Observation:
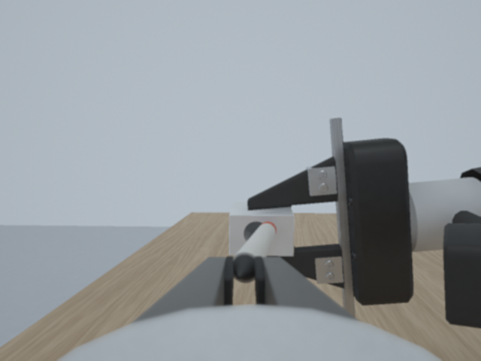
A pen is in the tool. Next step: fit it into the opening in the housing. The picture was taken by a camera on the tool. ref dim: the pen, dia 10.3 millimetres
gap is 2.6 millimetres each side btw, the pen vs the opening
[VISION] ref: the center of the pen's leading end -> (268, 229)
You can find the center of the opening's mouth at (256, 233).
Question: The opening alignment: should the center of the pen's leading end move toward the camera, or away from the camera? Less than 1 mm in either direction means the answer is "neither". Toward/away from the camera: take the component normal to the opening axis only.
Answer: away
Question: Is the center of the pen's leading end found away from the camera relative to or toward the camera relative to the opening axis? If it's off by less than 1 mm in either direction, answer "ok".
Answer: toward
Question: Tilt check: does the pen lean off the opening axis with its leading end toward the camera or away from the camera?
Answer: away
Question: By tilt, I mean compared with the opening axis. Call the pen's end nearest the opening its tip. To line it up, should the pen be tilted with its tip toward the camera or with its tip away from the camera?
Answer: Tilt it 9° with its tip toward the camera.
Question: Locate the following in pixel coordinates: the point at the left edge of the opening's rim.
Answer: (243, 234)
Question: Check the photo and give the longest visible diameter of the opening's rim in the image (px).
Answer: 25 px
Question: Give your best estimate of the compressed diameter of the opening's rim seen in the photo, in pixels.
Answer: 24 px
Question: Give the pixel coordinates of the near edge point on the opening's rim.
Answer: (255, 221)
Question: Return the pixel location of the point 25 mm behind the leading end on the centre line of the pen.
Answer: (264, 235)
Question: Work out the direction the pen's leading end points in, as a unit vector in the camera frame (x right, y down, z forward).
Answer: [0.14, 0.02, 0.99]
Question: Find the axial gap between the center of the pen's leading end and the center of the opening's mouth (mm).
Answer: 3 mm
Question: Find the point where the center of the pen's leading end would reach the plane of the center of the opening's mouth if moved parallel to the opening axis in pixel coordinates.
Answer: (267, 228)
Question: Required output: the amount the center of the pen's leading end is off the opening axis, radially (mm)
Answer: 8 mm
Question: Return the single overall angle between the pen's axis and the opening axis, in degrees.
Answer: 11 degrees
